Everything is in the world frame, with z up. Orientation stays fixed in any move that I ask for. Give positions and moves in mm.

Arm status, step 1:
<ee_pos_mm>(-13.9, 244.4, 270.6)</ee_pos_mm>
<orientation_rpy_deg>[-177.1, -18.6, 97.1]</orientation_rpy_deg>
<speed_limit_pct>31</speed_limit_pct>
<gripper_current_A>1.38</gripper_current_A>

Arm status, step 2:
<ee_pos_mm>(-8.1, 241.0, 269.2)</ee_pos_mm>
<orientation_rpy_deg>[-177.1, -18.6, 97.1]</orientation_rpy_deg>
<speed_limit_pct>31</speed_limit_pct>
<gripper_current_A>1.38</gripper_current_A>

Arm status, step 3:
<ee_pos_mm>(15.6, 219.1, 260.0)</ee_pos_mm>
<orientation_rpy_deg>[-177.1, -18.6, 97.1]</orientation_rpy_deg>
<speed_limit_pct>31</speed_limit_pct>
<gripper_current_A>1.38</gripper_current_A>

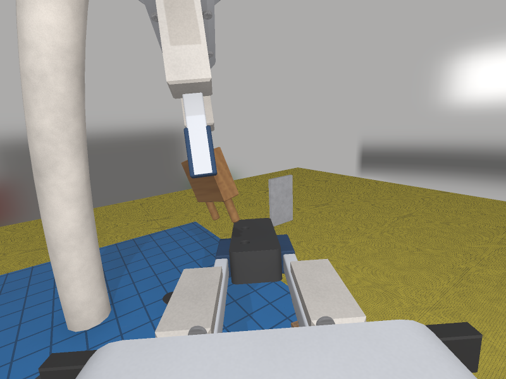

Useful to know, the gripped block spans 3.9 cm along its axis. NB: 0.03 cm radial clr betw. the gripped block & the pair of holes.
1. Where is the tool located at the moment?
(15.6, 219.1, 260.0)

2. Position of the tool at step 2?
(-8.1, 241.0, 269.2)

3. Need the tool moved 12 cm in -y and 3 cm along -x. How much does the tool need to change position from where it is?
(-30.0, -120.0, 0.0)
